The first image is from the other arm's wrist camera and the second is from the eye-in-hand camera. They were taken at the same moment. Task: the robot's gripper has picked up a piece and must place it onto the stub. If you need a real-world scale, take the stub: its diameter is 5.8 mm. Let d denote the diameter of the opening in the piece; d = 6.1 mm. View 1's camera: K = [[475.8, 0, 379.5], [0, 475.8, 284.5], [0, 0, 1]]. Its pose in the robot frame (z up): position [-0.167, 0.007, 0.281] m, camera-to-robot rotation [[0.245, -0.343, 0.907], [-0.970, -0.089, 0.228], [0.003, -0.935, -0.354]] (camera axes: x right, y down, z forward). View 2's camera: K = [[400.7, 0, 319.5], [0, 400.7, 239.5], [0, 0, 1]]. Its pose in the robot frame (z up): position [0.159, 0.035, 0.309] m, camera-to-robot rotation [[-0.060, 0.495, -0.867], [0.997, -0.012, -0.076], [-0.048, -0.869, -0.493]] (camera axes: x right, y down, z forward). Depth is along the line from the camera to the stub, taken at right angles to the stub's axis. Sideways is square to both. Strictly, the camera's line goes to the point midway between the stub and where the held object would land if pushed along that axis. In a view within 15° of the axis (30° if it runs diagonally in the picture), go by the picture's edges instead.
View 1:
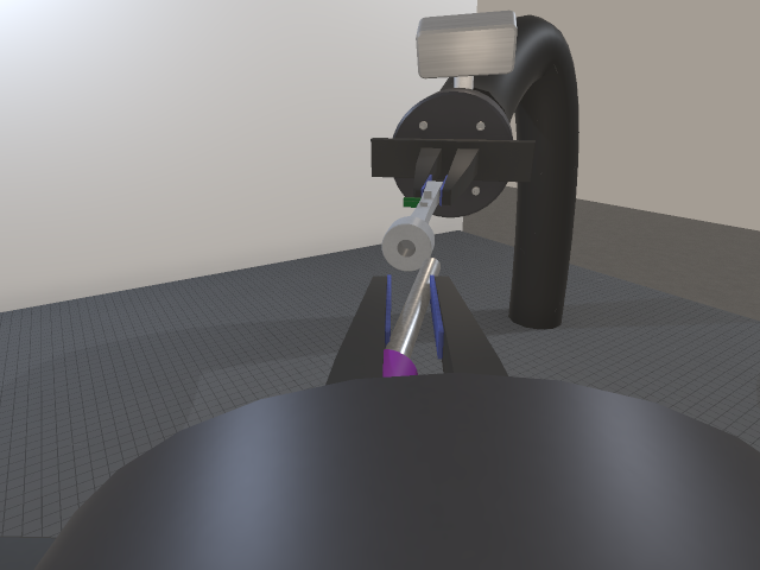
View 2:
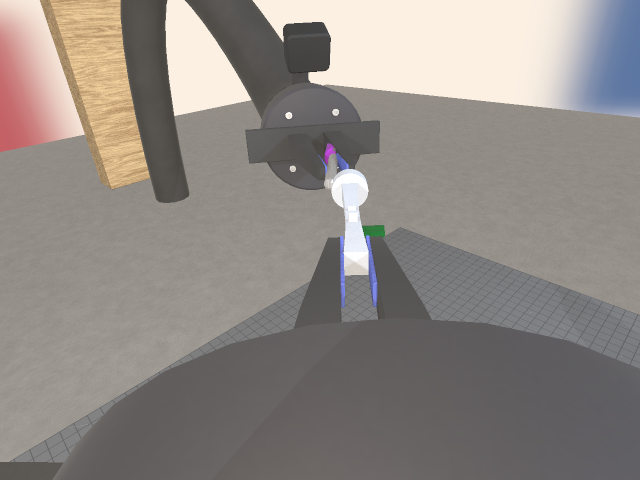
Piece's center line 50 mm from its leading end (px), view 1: (426, 206)
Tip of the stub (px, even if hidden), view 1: (432, 264)
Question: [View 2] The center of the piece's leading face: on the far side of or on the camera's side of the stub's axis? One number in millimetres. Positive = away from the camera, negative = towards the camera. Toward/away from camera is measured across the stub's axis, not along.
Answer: -2.5
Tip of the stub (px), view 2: (329, 185)
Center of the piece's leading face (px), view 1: (406, 248)
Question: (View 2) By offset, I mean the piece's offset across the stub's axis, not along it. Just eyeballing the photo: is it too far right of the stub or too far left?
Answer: It's too far right.
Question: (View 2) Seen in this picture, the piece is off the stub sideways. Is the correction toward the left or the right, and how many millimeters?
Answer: Toward the left, 9.5 mm
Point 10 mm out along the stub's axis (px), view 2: (328, 191)
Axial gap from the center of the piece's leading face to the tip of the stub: 8.0 mm
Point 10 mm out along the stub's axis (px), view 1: (436, 253)
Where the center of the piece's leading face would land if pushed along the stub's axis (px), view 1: (401, 257)
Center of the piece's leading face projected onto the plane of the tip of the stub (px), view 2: (349, 181)
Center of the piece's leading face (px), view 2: (349, 186)
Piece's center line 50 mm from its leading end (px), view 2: (353, 227)
